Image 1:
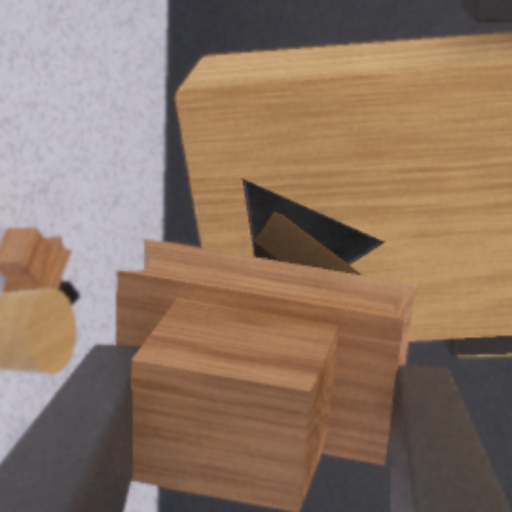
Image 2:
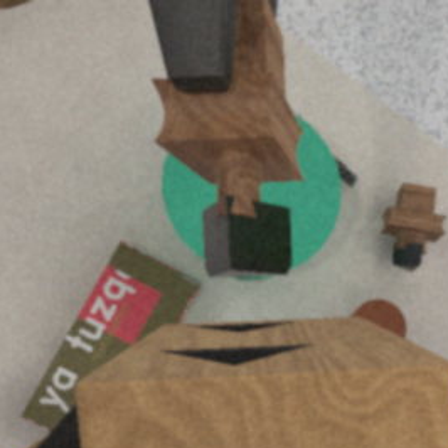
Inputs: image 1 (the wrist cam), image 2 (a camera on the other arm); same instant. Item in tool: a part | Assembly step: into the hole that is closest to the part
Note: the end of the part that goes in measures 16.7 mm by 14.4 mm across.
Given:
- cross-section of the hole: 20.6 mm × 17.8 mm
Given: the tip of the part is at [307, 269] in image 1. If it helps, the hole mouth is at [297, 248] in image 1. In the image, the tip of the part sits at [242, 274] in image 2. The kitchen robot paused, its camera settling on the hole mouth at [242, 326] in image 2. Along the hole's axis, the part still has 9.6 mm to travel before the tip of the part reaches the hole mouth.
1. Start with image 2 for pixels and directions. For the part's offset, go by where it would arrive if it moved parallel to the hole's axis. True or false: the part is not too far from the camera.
True
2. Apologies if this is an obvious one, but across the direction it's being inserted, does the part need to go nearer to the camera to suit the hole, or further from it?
further
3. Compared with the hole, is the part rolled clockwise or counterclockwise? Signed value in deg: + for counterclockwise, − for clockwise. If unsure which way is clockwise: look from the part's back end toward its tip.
-12
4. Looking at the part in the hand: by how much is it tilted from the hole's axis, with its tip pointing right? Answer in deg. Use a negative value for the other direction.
-1
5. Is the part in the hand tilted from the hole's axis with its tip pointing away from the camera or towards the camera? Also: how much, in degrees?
Towards, 6°
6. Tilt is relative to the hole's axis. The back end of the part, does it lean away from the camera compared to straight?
Yes
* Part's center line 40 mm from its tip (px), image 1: [227, 417]
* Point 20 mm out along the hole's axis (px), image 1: [278, 308]
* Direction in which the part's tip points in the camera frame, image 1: [0.14, -0.44, 0.89]
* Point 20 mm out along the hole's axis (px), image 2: [235, 216]
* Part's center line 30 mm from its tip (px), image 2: [236, 103]
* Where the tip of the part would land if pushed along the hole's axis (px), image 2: [245, 327]
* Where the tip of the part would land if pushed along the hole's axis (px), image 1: [315, 242]
